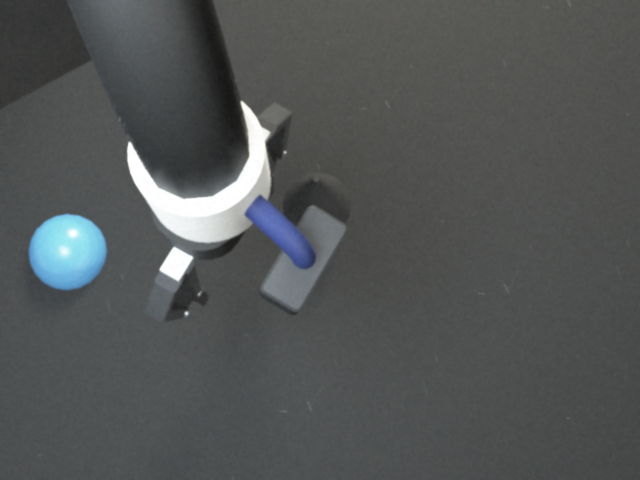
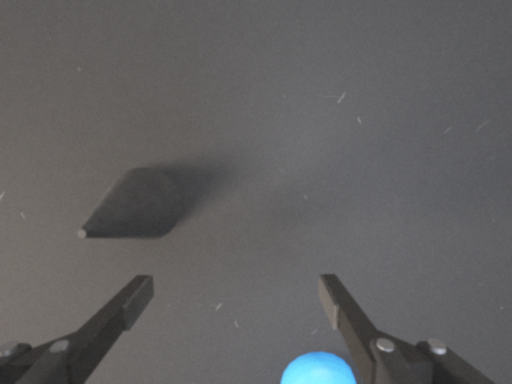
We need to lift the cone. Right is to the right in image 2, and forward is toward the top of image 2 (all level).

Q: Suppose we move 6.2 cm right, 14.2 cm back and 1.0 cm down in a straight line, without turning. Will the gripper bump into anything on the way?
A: No
